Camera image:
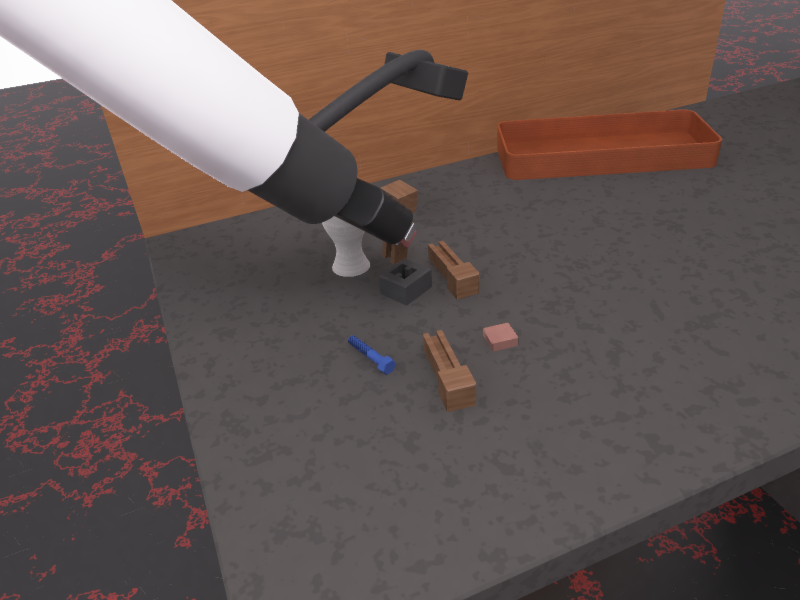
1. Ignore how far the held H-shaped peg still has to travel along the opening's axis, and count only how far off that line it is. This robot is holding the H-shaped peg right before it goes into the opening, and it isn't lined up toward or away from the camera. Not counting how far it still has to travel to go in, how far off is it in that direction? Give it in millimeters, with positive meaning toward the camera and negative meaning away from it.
-8.7 mm
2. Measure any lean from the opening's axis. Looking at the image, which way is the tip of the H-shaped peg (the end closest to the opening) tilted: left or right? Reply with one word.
left
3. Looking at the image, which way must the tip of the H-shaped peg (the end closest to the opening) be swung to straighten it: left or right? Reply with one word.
right
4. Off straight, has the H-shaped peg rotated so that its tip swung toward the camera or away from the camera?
Away from the camera
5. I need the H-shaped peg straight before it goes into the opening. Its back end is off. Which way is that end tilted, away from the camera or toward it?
Toward the camera.
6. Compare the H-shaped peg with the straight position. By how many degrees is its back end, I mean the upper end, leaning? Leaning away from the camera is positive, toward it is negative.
-5°
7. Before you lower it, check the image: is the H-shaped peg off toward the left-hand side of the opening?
Yes
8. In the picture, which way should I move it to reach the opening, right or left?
right
